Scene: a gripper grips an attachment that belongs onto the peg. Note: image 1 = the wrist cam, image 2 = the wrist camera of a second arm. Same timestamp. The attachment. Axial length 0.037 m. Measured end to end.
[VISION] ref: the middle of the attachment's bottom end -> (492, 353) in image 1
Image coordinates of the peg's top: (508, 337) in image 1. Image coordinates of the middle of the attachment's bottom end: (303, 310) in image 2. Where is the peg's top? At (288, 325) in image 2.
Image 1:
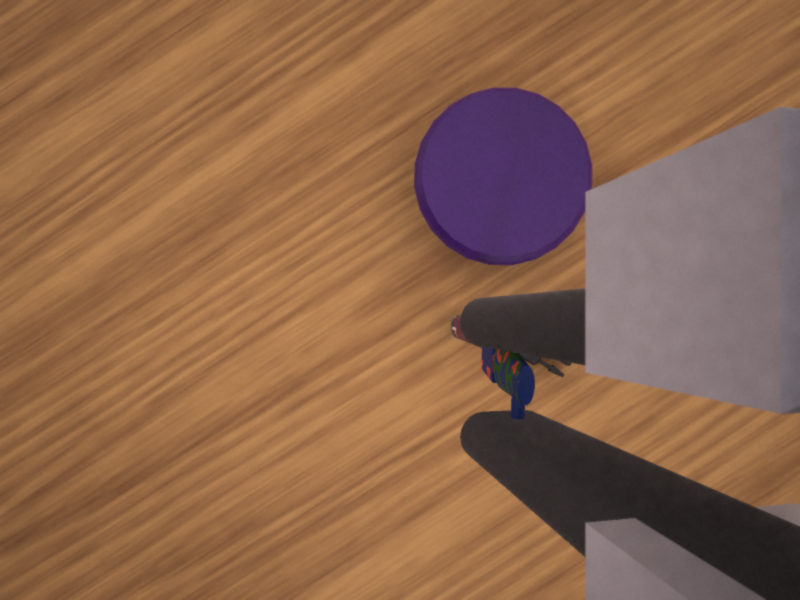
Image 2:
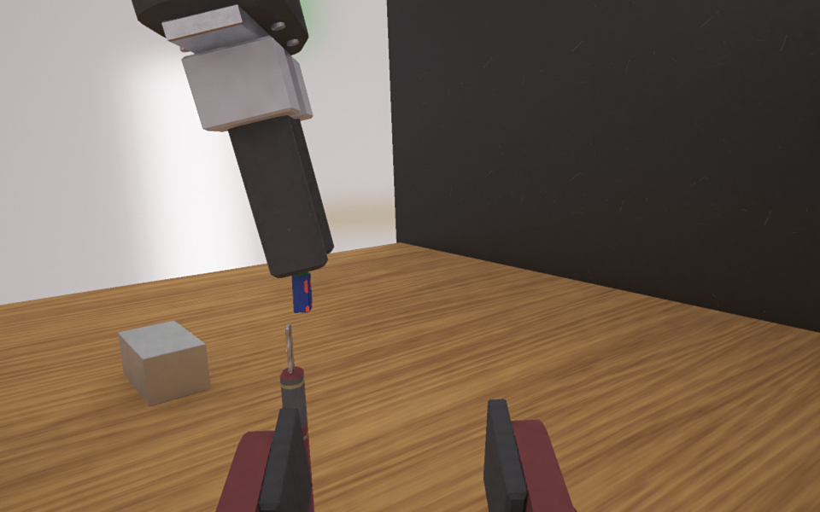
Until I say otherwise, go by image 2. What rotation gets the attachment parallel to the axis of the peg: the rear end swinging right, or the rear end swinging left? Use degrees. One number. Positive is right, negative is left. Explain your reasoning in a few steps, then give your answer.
Leading end at (303, 310)
10 mm back along its center line: (301, 287)
If it were straight, that would be at (301, 287)
The difference has a component of 0.4 px right
At about 2.42 px/mm, that's 0.4 / 2.42 = 0.2 mm
Its rear end leans asin(0.2 / 10) = 1° that way, so its leading end points left
So: -1
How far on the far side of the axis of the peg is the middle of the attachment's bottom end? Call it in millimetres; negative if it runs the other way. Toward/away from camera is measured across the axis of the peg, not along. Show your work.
Image 2: leading end at (303, 310), peg at (288, 325)
Image 1: leading end at (492, 353), peg at (508, 337)
Let g be the gap along the axis, d the offset away from image 2's camera, and s the offset to the right in image 2
s ≈ 6.8 mm
In image 2 it looks 5.7 mm out along the axis: 0.95 g + 0.3 d = 5.7
In image 1 it looks 5.7 mm across the axis (down is positive): 0.93 d + 0.37 s = 5.7
Solving: g = 4.9 mm, d = 3.4 mm
So: +3.4
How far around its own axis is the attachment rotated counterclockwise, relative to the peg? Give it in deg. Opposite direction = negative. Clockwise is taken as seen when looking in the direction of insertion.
-1
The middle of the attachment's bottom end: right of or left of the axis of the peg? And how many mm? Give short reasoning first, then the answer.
Leading end at (303, 310), peg at (288, 325)
Gap along the axis ≈ 4.9 mm
Pushed straight on, it lands at (304, 321)
Its miss has a component of 16.4 px right
Scale that way ≈ 2.42 px/mm
Offset = 16.4 / 2.42 = 6.8 mm
So: right, 6.8 mm
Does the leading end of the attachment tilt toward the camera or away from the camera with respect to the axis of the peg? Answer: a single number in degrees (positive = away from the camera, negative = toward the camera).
-6
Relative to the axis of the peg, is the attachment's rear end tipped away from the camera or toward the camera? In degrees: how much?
away, 6 deg
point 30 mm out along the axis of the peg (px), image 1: (537, 343)
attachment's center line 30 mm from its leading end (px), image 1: (518, 378)
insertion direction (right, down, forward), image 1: [0.02, 0.00, 1.00]
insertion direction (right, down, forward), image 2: [0.03, 0.98, 0.20]
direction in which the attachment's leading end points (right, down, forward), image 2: [0.04, 1.00, 0.09]
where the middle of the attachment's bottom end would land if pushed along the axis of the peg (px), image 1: (489, 351)
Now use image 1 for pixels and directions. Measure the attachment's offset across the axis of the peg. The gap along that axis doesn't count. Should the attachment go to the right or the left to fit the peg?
It should go to the right.
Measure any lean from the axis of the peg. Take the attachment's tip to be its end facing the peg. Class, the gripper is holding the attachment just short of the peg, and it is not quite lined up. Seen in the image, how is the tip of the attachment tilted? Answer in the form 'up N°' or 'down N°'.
up 6°
